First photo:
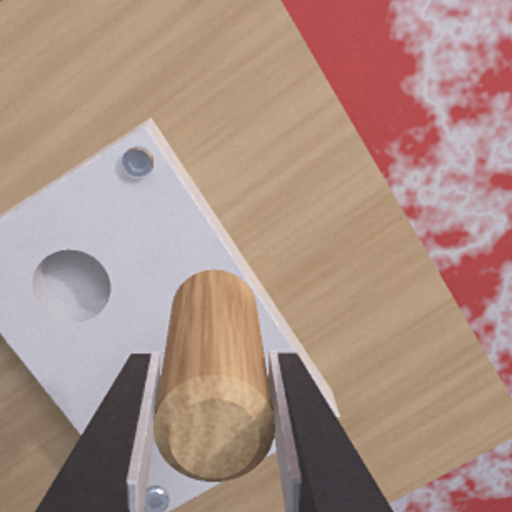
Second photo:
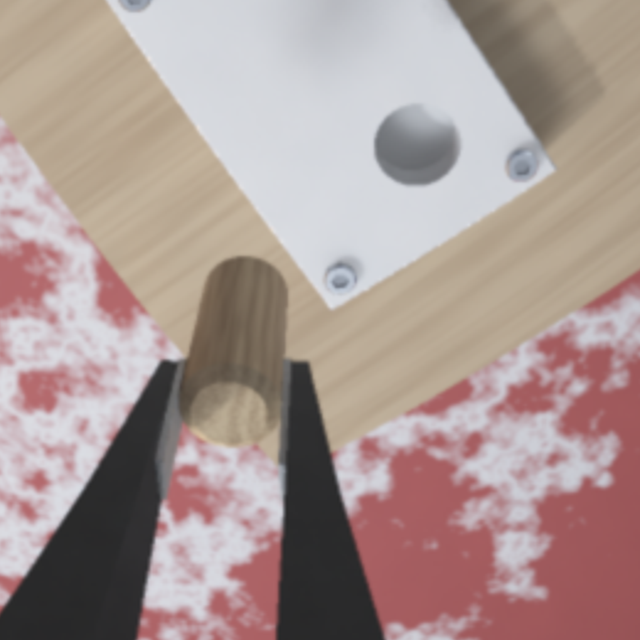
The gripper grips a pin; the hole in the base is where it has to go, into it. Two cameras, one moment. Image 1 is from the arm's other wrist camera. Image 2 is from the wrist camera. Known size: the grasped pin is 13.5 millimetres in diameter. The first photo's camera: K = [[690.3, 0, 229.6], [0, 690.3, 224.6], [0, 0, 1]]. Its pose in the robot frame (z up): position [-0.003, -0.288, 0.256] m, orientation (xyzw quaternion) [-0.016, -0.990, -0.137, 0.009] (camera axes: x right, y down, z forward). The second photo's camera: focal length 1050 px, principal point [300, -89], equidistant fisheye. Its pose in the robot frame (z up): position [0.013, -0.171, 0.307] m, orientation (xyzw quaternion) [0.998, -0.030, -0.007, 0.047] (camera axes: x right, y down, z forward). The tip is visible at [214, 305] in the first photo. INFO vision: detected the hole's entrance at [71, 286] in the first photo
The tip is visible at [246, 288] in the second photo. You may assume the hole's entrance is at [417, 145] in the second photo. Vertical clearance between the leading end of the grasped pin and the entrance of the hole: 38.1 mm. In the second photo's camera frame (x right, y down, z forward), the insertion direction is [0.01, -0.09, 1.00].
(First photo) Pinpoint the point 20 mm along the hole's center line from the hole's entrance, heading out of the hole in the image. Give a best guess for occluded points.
[50, 324]
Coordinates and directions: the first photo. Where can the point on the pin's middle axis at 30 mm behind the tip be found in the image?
[214, 402]
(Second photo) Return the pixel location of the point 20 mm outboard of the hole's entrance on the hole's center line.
[428, 180]
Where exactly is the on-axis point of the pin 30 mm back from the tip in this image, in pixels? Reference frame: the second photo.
[233, 383]
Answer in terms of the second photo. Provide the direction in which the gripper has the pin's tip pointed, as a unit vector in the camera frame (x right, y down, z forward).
[0.01, -0.09, 1.00]
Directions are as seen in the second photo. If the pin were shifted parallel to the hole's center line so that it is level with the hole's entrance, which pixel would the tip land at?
[258, 203]
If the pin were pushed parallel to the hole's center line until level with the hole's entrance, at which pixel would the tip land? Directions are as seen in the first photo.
[214, 237]
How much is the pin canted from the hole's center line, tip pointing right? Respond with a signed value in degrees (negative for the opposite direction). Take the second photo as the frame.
0.0
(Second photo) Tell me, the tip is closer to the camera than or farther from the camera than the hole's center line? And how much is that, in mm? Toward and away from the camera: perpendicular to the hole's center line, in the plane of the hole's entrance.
farther, 9.9 mm
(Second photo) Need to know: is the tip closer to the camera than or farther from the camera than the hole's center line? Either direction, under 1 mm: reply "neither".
farther
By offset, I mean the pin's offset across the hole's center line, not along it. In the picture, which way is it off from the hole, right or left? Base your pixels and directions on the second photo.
left
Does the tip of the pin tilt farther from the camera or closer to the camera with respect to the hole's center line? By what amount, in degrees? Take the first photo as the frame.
0.0 deg
